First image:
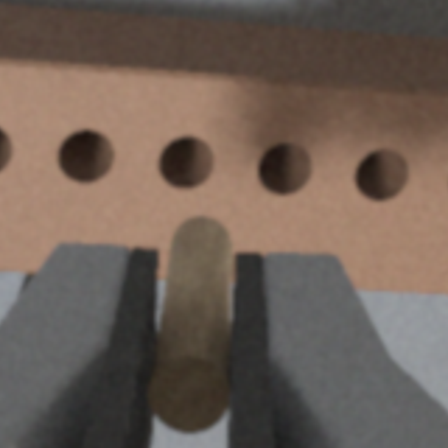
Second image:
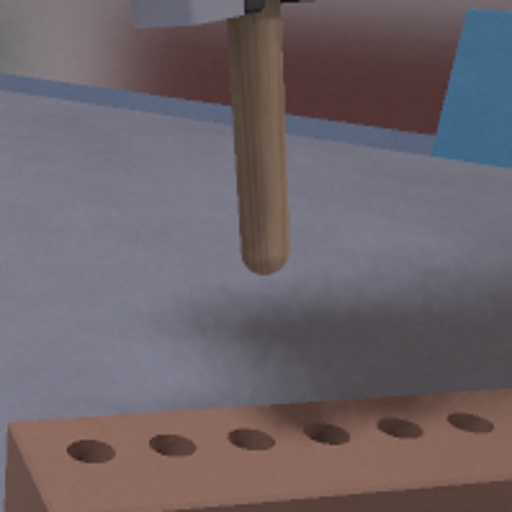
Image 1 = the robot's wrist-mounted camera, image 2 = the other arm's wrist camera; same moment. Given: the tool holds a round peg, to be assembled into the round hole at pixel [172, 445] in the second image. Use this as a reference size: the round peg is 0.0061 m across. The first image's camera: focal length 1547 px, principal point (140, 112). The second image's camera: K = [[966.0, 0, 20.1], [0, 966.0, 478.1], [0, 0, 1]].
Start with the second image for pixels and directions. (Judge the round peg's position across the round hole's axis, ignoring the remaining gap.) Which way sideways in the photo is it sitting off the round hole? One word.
right
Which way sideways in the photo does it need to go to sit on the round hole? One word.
left
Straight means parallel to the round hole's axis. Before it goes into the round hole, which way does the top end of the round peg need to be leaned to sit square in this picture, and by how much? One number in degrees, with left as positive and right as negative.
-12.4°
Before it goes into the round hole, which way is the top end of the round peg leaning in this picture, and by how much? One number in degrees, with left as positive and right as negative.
12.4°
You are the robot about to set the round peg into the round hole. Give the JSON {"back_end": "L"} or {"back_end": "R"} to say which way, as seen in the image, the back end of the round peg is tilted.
{"back_end": "L"}
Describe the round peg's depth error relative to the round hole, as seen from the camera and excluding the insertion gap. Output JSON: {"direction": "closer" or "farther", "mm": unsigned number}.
{"direction": "farther", "mm": 4.8}
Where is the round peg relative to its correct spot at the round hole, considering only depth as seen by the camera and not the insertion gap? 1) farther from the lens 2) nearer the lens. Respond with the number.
1
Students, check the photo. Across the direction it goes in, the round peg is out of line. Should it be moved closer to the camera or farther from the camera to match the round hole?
Closer
